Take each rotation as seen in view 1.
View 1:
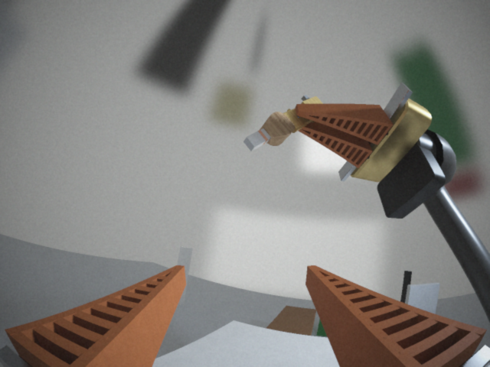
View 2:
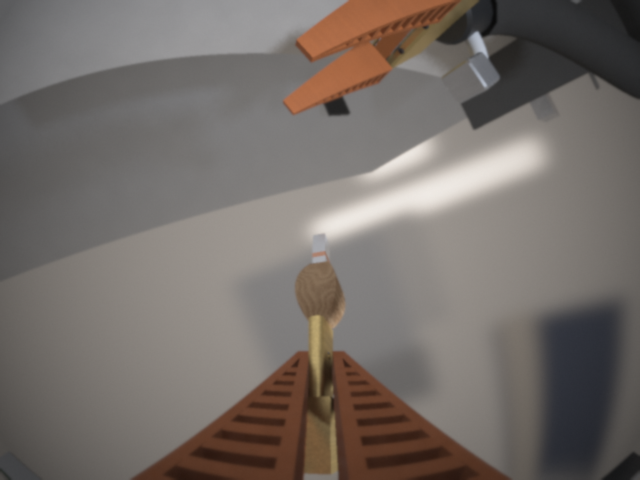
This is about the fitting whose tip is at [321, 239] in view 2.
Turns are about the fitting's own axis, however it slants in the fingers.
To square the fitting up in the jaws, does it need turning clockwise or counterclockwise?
counterclockwise

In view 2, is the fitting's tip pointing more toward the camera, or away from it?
away
